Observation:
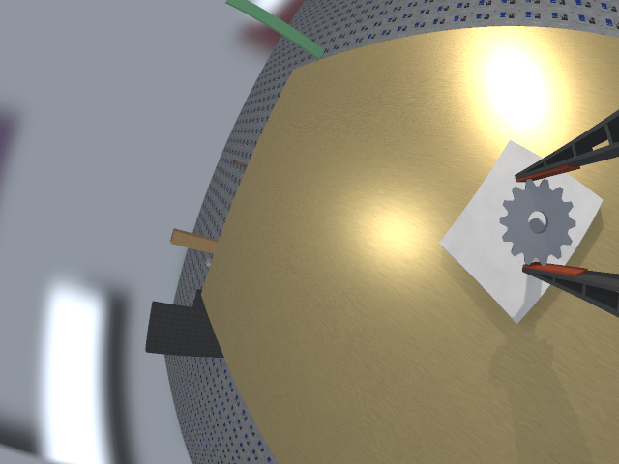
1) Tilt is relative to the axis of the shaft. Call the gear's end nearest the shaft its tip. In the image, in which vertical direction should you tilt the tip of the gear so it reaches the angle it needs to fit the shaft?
Down

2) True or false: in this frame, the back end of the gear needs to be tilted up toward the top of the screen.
True

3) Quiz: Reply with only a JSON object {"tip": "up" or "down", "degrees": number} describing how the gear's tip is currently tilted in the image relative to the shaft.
{"tip": "up", "degrees": 19}
